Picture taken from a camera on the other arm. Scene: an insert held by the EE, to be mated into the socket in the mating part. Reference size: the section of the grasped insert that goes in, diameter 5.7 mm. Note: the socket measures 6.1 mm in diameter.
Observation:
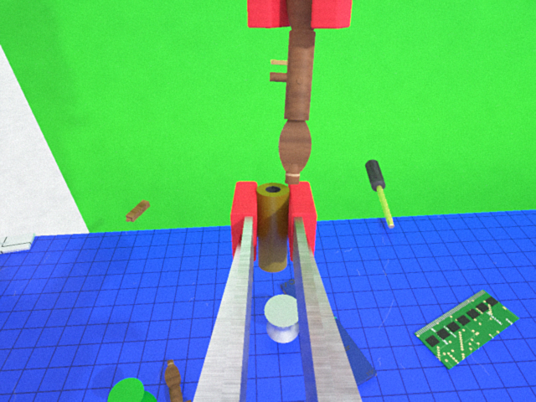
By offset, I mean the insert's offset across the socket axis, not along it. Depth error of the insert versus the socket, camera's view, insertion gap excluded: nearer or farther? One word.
nearer
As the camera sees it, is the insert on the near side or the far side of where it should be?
the near side
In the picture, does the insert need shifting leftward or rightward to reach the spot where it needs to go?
It needs shifting leftward.
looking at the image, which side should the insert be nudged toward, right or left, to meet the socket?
left
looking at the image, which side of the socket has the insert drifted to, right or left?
right
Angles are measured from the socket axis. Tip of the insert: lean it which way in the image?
Right
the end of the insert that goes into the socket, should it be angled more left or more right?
right
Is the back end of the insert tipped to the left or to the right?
right
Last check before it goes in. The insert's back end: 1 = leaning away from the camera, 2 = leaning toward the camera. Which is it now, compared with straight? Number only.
1
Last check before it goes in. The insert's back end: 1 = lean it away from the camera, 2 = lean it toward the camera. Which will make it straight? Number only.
2
